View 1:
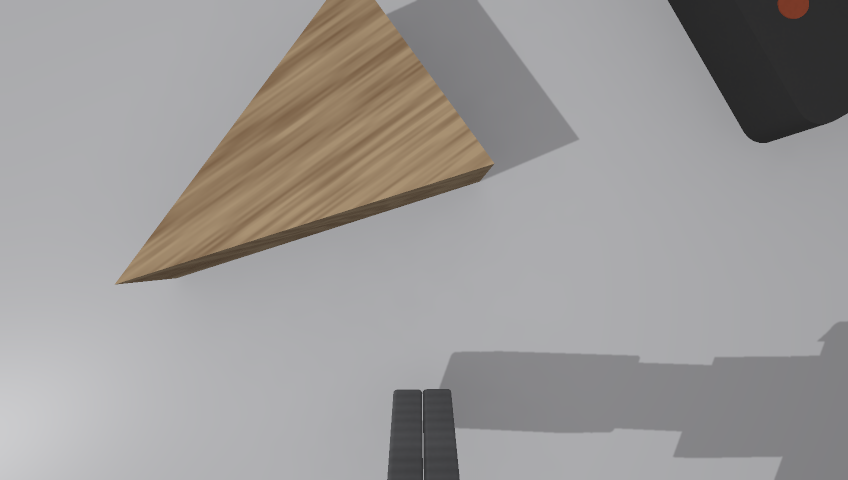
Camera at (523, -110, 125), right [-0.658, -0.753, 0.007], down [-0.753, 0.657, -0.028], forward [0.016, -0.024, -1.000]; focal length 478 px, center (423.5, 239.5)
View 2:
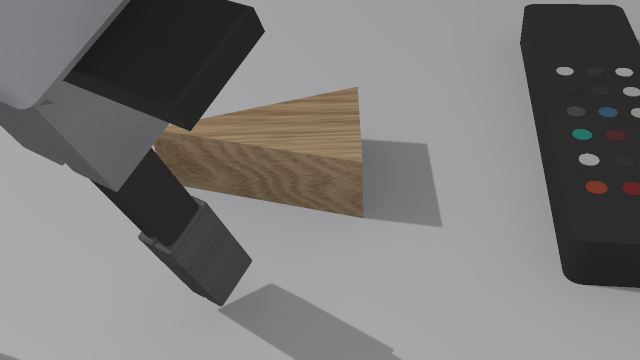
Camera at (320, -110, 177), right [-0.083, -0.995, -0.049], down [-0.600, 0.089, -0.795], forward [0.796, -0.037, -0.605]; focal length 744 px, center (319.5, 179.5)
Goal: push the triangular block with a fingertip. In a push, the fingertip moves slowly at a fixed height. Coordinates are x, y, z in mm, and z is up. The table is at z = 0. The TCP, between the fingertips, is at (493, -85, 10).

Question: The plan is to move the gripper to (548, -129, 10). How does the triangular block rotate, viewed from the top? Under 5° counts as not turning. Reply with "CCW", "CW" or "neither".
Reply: CCW
